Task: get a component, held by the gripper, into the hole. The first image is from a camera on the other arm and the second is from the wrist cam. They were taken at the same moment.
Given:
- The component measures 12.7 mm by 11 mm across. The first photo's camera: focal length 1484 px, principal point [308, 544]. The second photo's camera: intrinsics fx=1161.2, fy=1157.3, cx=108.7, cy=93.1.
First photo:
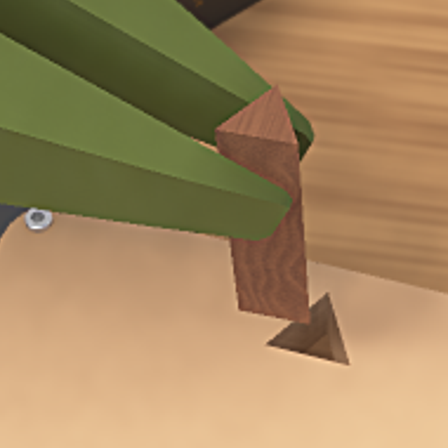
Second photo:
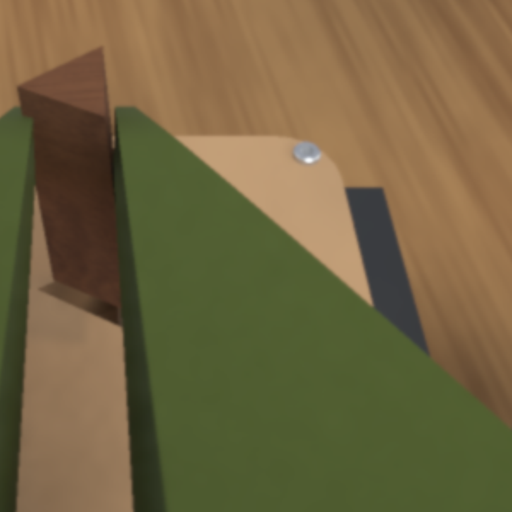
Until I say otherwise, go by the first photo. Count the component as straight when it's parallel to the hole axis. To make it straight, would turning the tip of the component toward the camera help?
No
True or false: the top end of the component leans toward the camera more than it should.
False
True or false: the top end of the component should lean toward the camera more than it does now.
True
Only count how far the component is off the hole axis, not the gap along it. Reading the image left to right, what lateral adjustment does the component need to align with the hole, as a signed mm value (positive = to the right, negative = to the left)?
+5.9 mm
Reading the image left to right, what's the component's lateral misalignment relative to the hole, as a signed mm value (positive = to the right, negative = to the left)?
-5.9 mm
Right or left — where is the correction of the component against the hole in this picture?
Right
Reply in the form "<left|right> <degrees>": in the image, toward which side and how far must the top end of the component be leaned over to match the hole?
right 2.8
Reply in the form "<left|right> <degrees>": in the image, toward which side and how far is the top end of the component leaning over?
left 2.8
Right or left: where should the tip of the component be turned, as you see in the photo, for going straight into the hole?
left
